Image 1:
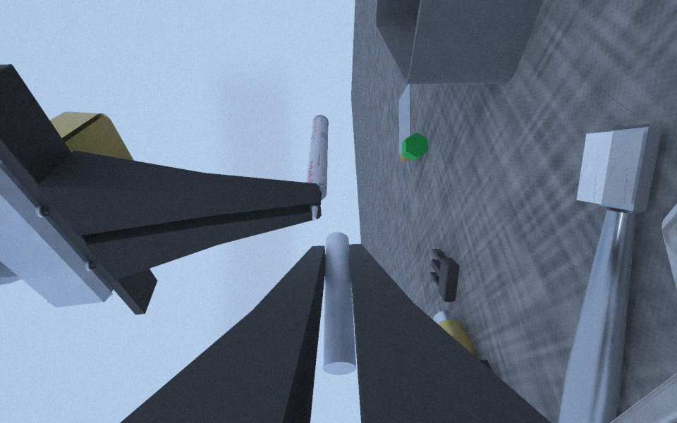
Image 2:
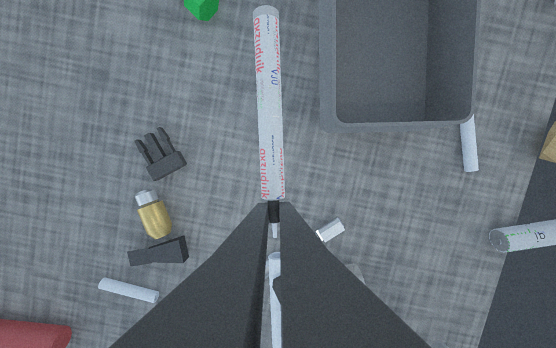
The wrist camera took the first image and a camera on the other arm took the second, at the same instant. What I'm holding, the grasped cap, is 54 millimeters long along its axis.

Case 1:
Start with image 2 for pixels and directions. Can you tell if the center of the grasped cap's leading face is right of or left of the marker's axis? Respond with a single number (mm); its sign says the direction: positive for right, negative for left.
1.0
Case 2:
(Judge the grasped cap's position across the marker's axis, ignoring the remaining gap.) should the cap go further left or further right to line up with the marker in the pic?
further left
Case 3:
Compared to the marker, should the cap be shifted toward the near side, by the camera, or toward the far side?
Toward the near side, 10.8 mm.
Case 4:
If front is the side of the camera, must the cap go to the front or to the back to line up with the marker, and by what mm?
To the front, 10.8 mm.
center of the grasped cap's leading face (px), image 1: (337, 239)
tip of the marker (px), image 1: (314, 218)
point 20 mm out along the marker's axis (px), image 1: (312, 250)
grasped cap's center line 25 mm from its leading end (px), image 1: (338, 287)
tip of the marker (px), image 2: (275, 237)
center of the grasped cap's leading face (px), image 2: (277, 255)
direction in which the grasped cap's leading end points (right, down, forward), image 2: [-0.04, -0.99, -0.10]
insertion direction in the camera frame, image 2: [-0.04, -0.99, -0.10]
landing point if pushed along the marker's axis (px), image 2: (276, 230)
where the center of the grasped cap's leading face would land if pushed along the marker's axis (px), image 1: (336, 217)
